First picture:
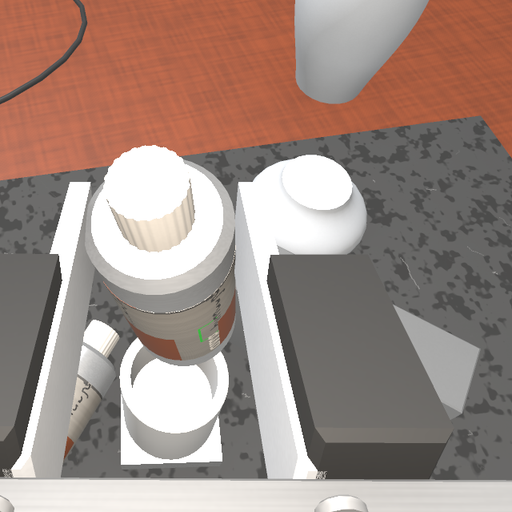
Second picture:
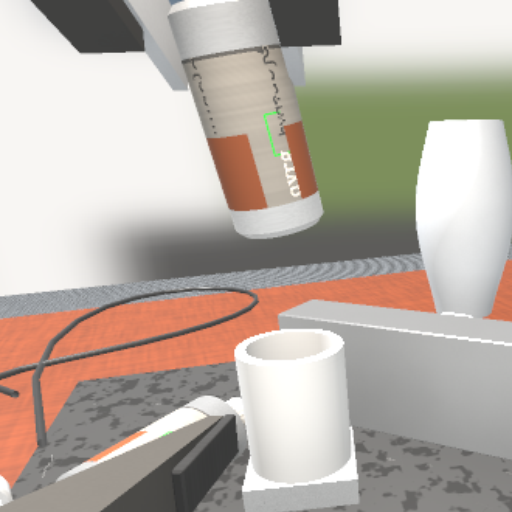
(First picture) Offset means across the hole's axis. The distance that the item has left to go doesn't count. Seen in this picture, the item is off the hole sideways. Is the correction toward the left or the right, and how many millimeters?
Toward the left, 0.6 mm
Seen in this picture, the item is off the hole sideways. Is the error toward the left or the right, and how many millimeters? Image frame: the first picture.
Toward the right, 0.6 mm
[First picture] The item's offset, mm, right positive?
0.6 mm
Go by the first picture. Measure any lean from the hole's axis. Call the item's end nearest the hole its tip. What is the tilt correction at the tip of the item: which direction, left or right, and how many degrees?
Left, 7°
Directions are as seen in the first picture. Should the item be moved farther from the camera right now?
No
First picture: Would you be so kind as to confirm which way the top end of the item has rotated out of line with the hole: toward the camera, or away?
Toward
